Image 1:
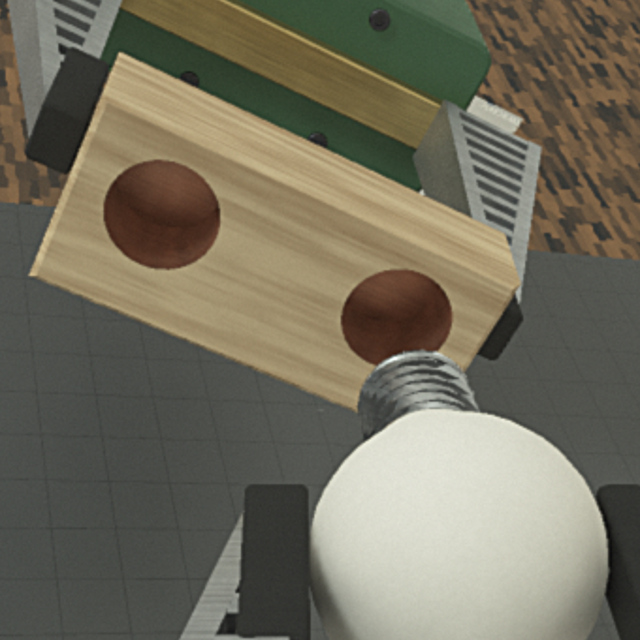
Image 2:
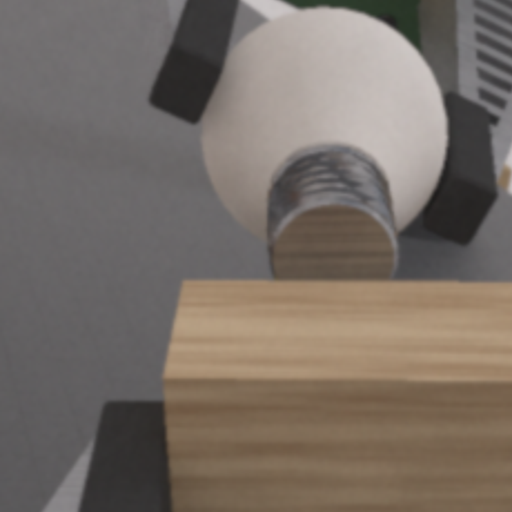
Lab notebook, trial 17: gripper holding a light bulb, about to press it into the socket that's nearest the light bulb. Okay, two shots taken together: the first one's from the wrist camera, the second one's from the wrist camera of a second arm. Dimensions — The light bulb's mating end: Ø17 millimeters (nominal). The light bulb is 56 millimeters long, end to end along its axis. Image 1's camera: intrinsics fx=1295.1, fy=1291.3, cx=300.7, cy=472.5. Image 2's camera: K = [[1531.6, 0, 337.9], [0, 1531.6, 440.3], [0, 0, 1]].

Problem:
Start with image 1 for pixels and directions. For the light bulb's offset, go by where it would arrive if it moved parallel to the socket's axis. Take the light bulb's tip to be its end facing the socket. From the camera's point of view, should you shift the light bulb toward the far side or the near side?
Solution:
The far side
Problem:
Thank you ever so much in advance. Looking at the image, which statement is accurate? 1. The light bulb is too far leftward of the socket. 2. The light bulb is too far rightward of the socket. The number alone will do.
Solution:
2
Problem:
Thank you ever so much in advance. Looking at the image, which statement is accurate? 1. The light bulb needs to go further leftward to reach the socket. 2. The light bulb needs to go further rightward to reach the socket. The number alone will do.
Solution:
1
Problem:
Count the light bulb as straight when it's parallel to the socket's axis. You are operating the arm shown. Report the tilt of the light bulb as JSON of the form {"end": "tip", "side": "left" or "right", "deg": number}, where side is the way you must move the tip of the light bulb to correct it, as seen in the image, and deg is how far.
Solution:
{"end": "tip", "side": "right", "deg": 3}
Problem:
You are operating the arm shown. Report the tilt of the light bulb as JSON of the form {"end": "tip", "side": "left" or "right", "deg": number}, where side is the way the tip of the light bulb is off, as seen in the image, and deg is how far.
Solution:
{"end": "tip", "side": "left", "deg": 3}
